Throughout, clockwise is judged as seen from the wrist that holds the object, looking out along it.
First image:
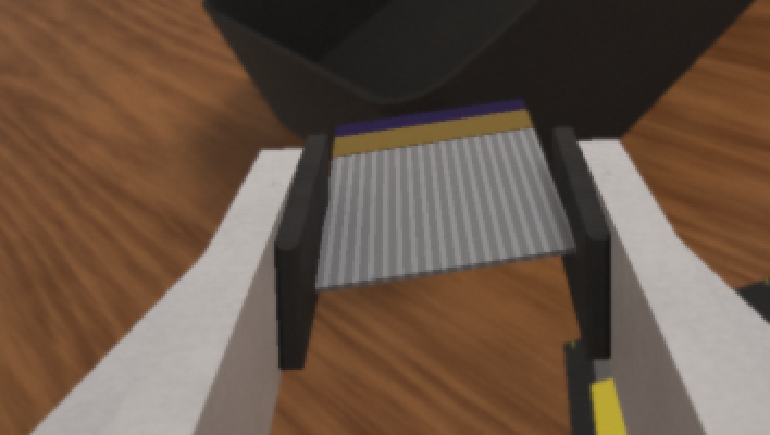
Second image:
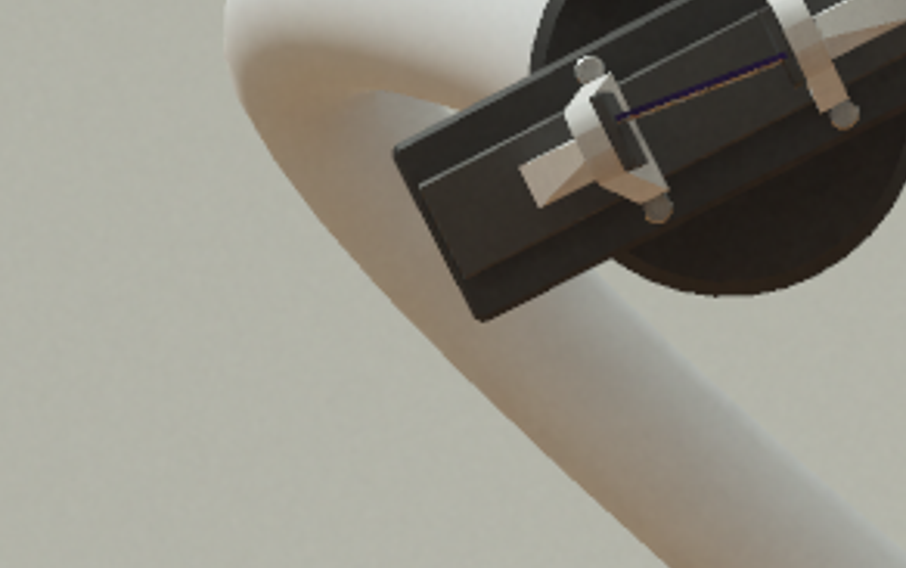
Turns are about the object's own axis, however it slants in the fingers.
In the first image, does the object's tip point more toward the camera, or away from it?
away

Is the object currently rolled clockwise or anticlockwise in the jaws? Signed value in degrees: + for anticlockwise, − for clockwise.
6.3

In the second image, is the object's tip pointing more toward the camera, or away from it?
toward
